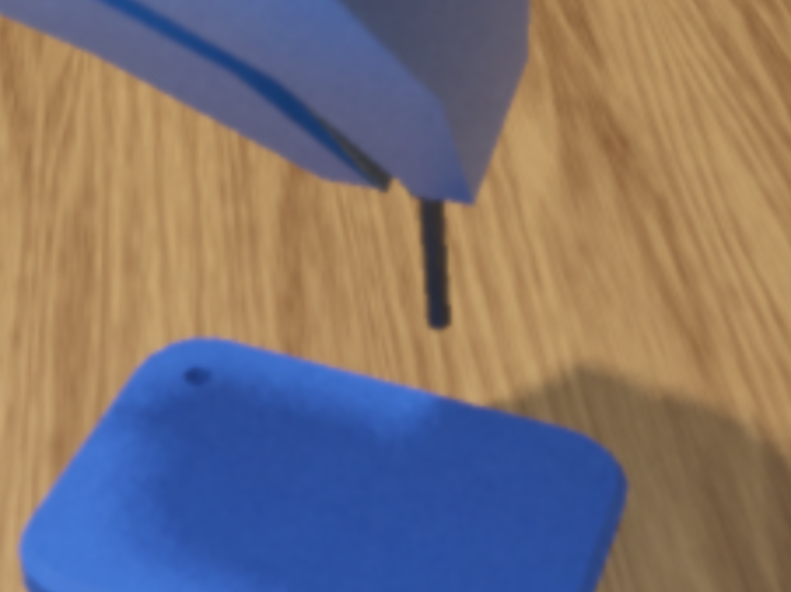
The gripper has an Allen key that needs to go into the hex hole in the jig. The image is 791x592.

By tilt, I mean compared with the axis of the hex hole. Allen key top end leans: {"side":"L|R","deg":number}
{"side":"L","deg":10}

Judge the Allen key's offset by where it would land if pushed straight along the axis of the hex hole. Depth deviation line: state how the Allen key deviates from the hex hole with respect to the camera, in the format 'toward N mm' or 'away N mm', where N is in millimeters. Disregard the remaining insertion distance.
away 6 mm

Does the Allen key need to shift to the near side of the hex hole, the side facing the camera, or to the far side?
near

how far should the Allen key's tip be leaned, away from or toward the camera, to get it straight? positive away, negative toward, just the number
+5°

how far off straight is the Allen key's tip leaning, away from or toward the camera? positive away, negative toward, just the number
-5°

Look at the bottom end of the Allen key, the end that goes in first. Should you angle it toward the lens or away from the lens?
away

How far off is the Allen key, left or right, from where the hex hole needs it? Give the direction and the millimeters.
30 mm right
